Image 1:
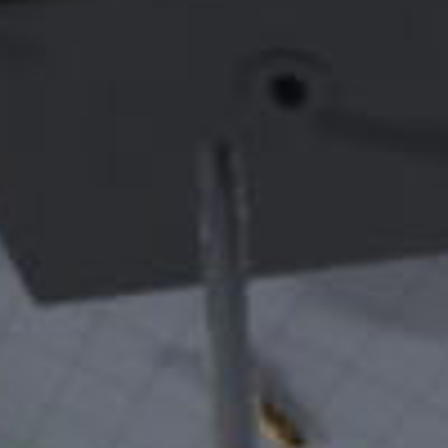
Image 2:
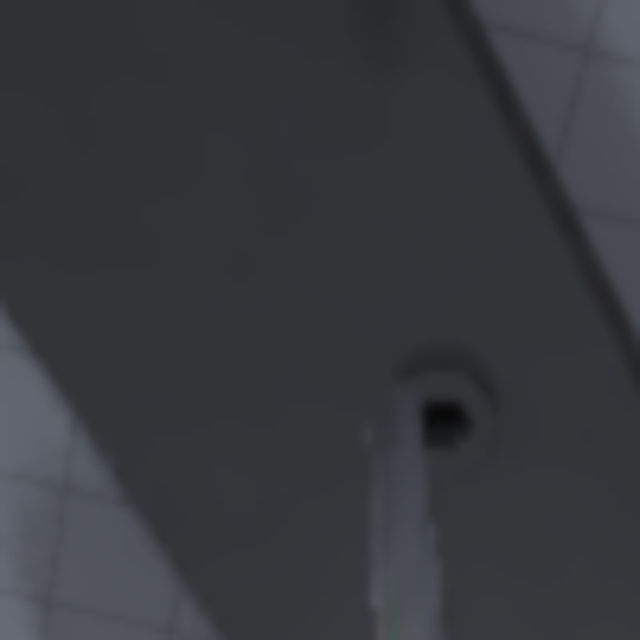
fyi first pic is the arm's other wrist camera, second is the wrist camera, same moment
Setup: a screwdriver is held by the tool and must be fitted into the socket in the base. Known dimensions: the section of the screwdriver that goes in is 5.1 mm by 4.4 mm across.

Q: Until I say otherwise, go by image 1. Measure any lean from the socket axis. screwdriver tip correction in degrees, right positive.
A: 12

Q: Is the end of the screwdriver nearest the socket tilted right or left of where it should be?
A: left

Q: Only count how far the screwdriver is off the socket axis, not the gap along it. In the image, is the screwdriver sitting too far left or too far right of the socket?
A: Left

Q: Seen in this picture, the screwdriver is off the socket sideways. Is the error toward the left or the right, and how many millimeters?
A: Toward the left, 6.4 mm

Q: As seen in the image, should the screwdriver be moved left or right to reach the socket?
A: Right

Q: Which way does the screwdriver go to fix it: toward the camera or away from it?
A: Toward the camera, 4.1 mm.

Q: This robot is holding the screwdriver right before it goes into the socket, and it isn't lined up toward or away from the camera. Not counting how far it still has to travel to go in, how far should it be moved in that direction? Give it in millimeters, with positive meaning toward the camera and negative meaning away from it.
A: +4.1 mm

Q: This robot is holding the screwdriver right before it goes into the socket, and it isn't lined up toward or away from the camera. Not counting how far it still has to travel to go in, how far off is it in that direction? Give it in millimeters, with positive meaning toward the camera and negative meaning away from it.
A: -4.1 mm

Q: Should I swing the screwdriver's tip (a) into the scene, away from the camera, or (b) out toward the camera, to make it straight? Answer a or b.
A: b
